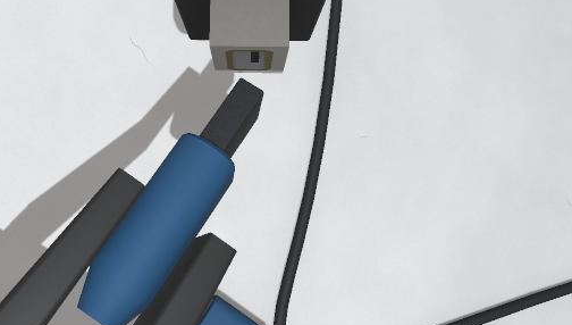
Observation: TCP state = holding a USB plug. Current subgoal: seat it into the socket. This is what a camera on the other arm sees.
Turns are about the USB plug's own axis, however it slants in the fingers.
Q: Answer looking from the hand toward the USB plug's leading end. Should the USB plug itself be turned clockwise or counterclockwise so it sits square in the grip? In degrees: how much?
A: 13° clockwise
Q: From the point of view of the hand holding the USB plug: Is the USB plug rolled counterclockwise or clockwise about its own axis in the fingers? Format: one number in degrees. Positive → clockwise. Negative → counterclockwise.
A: -13
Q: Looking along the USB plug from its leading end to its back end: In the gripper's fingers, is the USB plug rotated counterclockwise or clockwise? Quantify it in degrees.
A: 13° clockwise
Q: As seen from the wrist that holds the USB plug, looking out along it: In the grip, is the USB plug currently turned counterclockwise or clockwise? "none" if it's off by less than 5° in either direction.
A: Counterclockwise
